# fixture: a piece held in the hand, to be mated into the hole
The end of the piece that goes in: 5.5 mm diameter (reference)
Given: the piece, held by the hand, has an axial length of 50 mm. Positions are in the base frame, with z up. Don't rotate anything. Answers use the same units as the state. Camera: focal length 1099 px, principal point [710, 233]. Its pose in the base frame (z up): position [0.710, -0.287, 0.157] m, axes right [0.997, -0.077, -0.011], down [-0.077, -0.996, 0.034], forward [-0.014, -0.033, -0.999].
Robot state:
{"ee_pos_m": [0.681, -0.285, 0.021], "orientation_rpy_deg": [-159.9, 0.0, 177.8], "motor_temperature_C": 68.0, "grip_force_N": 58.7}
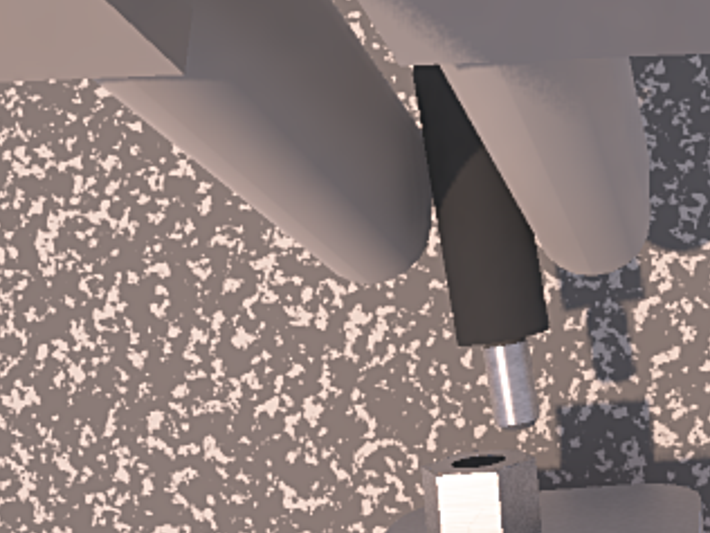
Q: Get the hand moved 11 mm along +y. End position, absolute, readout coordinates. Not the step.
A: [0.681, -0.274, 0.021]

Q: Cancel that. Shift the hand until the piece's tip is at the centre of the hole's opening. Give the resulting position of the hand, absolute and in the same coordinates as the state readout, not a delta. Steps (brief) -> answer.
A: Now at [0.681, -0.285, 0.021]
Move by [-0.004, -0.003, 0.005]
x: 0.681 - 0.004 = 0.677
y: -0.285 - 0.003 = -0.288
z: 0.021 + 0.005 = 0.026
So: [0.677, -0.288, 0.026]
